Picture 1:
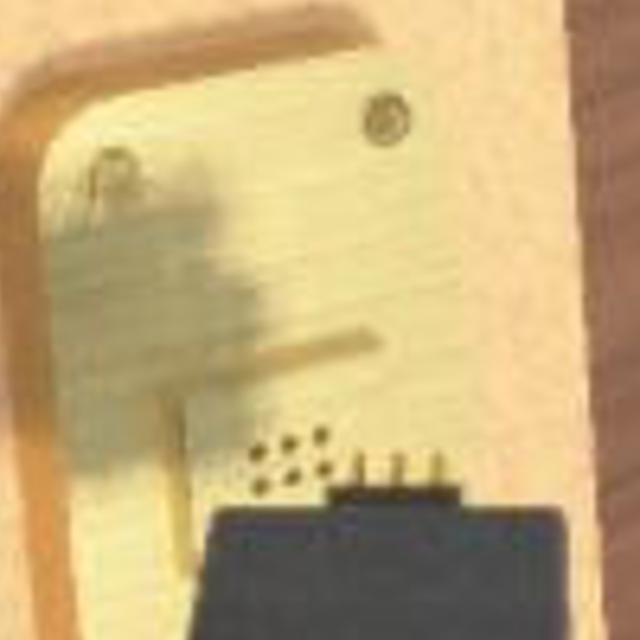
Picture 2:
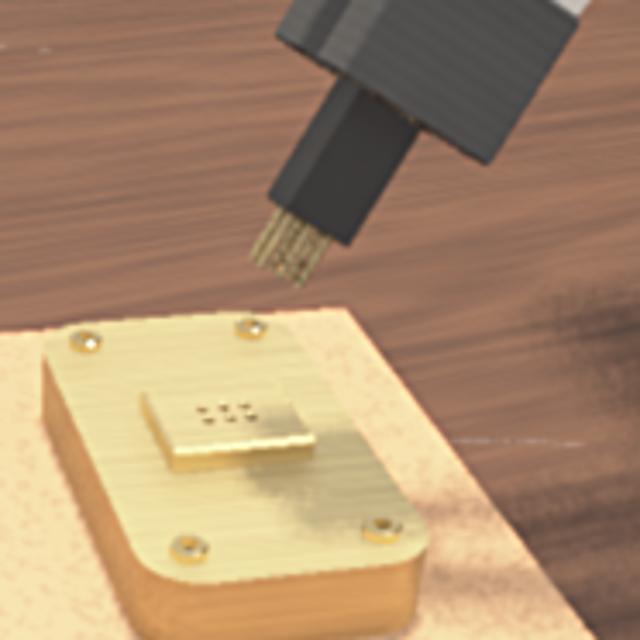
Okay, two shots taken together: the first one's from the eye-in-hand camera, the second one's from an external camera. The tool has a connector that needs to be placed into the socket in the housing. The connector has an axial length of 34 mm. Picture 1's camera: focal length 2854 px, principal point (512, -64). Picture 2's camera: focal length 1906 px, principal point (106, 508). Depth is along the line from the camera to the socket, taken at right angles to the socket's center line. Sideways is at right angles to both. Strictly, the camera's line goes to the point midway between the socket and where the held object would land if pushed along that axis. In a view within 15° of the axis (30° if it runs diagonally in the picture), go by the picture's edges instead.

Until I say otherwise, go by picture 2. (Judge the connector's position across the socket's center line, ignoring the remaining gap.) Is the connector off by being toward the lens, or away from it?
Toward the lens, 5 mm.

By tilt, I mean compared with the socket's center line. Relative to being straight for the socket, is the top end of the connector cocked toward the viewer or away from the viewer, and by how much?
Away from the viewer, 20°

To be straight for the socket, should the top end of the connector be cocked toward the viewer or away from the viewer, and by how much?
Toward the viewer, 20°

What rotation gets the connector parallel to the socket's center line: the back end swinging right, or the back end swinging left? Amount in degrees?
Left, 26°

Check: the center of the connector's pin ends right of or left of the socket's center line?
Right
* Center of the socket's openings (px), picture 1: (291, 461)
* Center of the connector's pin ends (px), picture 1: (398, 474)
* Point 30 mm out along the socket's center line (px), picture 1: (509, 596)
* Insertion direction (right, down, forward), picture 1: [-0.52, -0.12, 0.85]
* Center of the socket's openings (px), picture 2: (226, 412)
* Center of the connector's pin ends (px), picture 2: (275, 273)
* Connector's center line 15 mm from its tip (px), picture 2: (351, 149)
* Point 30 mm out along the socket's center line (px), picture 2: (249, 165)
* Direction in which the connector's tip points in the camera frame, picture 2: [-0.51, 0.83, 0.23]
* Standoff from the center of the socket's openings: 20 mm
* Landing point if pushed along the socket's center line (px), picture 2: (258, 436)
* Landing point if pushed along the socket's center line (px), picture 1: (260, 393)
